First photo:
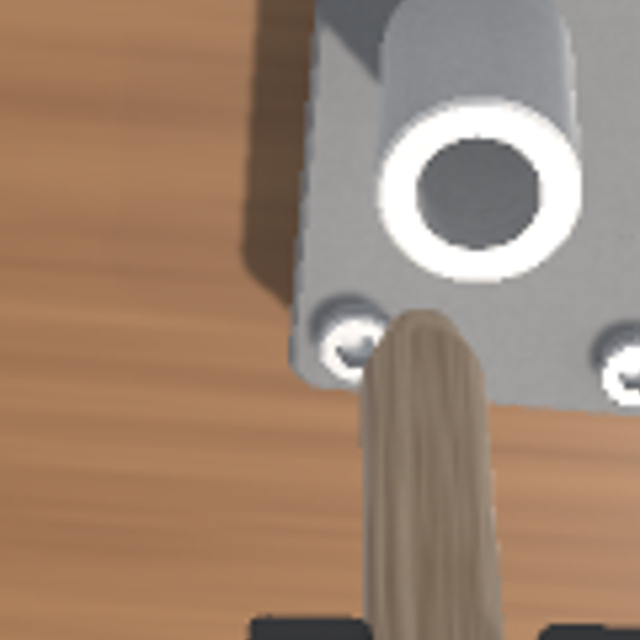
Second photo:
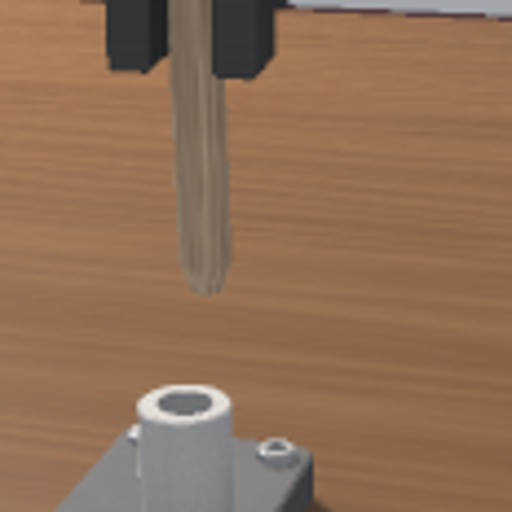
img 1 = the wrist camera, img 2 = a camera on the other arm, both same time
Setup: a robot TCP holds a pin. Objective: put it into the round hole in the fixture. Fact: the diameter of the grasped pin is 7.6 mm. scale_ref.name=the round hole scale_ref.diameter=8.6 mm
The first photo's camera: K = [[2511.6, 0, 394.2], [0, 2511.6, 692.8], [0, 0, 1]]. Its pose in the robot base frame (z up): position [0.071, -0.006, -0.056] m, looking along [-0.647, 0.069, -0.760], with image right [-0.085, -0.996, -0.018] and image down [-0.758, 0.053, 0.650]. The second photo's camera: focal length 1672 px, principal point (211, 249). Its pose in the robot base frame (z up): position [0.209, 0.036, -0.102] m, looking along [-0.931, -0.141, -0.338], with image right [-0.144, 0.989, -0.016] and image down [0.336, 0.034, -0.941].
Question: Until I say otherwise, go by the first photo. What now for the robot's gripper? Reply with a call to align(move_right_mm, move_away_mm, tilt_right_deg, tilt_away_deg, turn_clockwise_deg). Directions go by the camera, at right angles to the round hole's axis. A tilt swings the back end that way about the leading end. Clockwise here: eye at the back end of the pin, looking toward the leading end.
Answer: align(3.7, 0.3, -2, -3, 0)
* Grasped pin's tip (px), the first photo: (420, 339)
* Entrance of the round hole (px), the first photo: (478, 194)
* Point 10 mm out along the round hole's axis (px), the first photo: (479, 272)
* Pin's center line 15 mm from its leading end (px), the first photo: (427, 492)
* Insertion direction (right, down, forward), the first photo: [0.02, -0.65, 0.76]
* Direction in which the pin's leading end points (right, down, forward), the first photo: [-0.02, -0.69, 0.72]
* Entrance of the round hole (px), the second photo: (184, 402)
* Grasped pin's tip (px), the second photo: (206, 289)
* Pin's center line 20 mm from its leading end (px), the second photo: (201, 155)
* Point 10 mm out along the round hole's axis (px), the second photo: (183, 341)
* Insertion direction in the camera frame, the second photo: [0.02, 0.94, 0.34]
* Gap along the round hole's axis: 18 mm
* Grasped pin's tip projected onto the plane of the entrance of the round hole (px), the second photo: (208, 405)
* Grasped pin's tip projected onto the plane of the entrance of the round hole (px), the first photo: (423, 190)
